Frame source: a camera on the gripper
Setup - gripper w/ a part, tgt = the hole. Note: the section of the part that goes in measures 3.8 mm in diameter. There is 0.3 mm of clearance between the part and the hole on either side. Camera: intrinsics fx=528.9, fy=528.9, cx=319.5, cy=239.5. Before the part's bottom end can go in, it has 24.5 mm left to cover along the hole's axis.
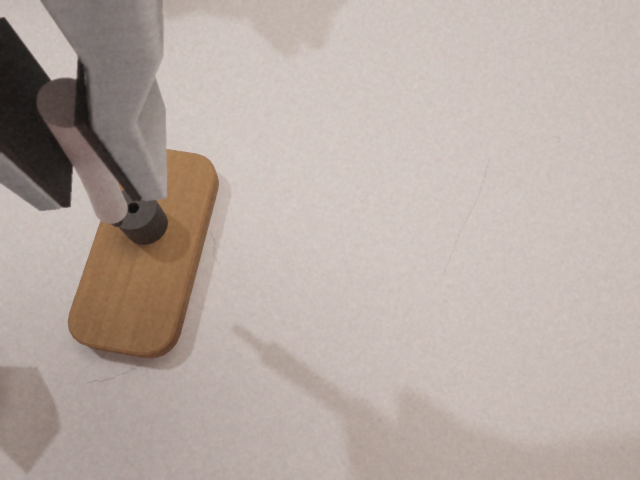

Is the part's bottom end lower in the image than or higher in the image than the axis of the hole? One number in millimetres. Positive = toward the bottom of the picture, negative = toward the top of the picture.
15.1

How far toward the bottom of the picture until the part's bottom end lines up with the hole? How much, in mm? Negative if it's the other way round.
-15.1

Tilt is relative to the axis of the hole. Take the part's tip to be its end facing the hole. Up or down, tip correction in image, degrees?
Down 7.9°

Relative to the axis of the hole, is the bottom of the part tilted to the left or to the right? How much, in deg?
14.8° left

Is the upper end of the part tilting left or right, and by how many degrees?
Right, 14.8 degrees

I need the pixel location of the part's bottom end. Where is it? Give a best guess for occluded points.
(116, 221)

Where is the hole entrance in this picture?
(133, 207)

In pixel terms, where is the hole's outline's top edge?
(133, 202)

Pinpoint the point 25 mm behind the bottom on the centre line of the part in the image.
(106, 197)

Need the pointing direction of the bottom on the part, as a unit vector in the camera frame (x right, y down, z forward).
[-0.26, 0.20, 0.94]

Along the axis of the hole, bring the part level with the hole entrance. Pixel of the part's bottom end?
(141, 248)

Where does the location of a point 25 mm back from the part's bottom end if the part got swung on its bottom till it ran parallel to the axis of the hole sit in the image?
(81, 183)

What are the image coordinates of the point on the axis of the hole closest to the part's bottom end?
(107, 175)
